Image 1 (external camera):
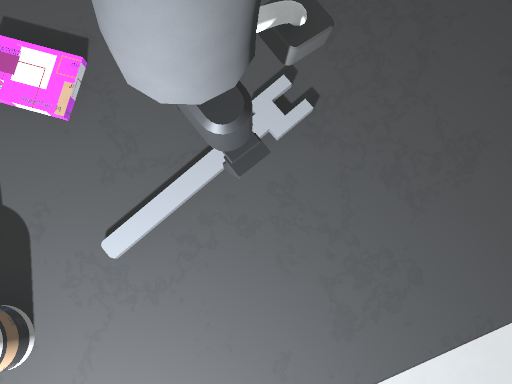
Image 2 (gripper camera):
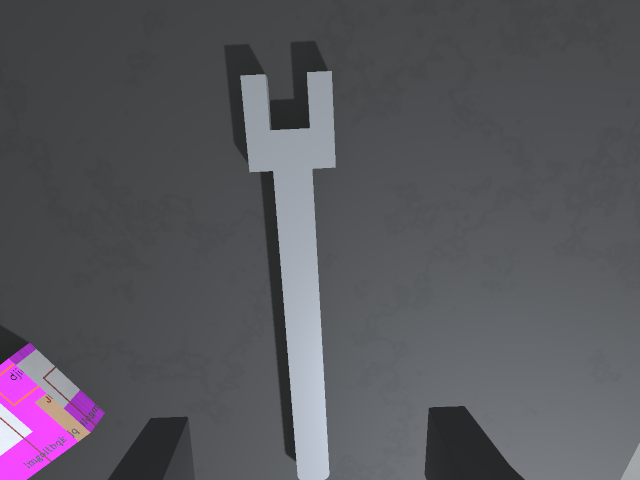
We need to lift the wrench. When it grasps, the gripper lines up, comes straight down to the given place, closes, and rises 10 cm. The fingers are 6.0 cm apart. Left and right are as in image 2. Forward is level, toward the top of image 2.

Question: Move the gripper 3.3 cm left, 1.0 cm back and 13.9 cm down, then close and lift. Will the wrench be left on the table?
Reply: Yes.

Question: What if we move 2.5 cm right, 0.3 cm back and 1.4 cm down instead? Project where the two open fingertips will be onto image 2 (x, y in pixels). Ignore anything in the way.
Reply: [292, 420] and [494, 412]
